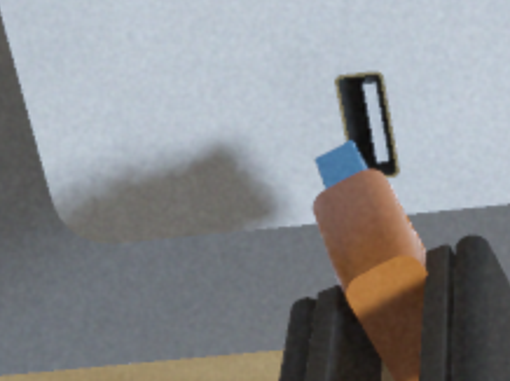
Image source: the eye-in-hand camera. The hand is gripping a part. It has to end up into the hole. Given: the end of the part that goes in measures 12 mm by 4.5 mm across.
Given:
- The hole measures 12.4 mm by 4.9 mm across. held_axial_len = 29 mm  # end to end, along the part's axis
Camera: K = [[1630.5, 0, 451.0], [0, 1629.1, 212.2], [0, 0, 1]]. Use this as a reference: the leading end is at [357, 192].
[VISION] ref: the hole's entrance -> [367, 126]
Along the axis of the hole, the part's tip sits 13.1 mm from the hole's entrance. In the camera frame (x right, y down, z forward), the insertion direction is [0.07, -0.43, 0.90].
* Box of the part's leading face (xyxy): [313, 138, 399, 244]
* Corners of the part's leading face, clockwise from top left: [313, 158], [351, 138], [399, 225], [362, 244]
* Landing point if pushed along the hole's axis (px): [370, 143]
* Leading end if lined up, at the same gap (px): [353, 174]
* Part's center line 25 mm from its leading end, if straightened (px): [324, 306]

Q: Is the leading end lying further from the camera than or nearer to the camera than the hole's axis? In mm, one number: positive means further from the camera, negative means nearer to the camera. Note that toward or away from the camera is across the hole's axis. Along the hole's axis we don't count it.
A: 1.9

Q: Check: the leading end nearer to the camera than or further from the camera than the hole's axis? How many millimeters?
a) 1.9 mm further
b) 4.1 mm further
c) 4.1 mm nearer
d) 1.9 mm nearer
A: a

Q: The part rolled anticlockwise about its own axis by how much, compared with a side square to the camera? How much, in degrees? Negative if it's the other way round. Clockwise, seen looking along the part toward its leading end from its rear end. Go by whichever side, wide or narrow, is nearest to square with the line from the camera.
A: 6

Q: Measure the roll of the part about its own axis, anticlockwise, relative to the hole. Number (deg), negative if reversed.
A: 16

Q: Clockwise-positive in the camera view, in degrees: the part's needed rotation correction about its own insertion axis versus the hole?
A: 16°
